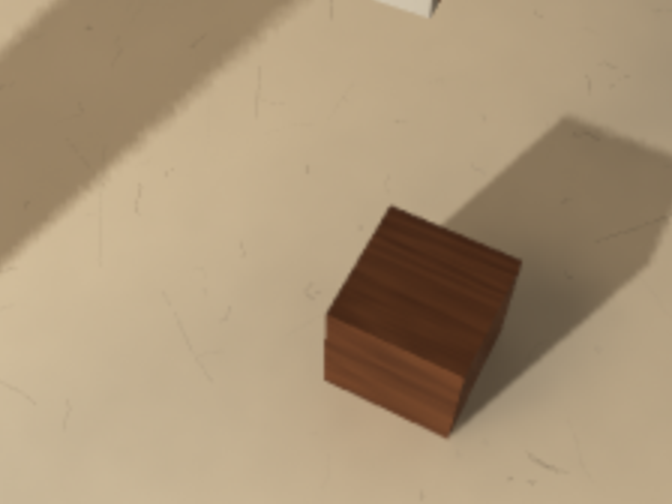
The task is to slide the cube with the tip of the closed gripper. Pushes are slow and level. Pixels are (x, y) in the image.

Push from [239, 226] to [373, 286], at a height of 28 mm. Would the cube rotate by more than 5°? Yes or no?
No
